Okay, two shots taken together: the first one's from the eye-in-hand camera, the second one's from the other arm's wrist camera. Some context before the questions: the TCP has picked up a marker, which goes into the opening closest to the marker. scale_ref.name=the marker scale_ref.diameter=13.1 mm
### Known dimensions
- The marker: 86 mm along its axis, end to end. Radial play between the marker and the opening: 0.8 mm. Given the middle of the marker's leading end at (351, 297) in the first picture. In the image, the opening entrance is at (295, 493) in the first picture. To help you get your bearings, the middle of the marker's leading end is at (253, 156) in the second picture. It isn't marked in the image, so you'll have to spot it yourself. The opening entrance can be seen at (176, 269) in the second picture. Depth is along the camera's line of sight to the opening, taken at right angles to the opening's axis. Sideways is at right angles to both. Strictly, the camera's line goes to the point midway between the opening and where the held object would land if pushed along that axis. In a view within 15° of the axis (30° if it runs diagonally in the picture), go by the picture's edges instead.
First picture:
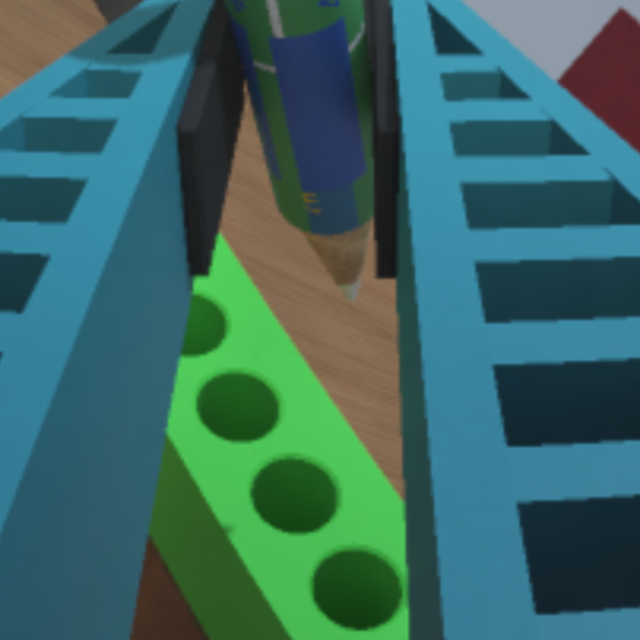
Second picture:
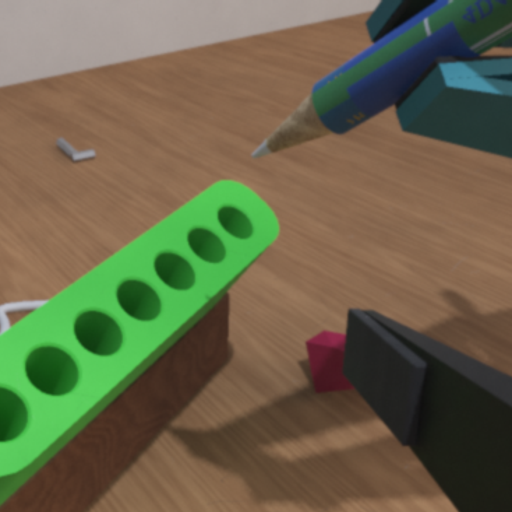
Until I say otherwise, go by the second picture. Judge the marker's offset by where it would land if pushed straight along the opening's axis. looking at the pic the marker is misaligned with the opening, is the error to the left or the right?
to the left
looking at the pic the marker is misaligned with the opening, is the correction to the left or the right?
to the right
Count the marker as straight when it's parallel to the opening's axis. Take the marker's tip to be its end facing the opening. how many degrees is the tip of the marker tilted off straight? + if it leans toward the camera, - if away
-6°
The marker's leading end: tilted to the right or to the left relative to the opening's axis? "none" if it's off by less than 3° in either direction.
Left
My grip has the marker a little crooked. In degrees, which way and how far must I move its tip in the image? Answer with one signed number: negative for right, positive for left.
-17°
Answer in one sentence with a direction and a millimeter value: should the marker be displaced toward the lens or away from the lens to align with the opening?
It should be displaced 3 mm away from the lens.
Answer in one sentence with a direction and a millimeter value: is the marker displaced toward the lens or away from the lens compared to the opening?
It is displaced 3 mm toward the lens.
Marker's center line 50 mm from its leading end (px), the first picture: (302, 42)
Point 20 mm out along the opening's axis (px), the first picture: (315, 435)
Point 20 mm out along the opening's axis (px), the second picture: (207, 230)
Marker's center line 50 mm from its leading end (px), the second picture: (432, 44)
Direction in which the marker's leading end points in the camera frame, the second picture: [-0.58, 0.24, 0.78]
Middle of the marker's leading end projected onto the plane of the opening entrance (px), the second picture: (165, 270)
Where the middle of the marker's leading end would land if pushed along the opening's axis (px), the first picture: (293, 473)
